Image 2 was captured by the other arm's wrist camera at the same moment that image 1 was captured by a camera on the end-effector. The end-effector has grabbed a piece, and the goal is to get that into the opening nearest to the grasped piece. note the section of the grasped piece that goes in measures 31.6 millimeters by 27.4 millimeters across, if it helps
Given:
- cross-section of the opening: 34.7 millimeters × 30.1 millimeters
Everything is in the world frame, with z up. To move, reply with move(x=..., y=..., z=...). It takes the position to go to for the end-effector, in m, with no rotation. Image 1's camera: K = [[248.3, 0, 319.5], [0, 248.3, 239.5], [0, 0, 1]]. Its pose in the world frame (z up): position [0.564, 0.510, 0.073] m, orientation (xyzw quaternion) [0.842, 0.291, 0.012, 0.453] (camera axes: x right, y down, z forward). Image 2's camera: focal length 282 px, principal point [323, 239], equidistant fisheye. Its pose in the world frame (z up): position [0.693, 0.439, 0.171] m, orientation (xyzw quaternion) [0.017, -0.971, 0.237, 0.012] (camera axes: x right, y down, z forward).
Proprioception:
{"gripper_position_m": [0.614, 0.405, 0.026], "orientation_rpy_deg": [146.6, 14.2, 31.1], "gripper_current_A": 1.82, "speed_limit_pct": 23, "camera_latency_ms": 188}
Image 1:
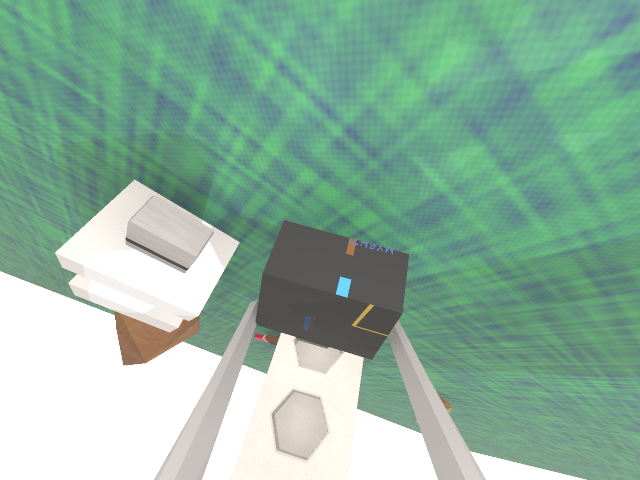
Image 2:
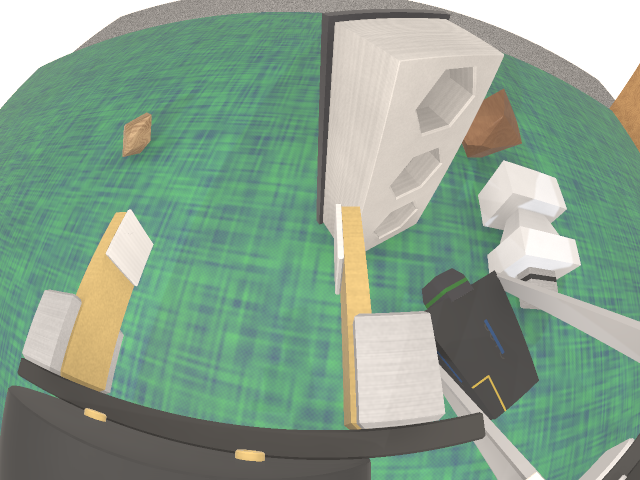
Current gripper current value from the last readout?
1.82 A
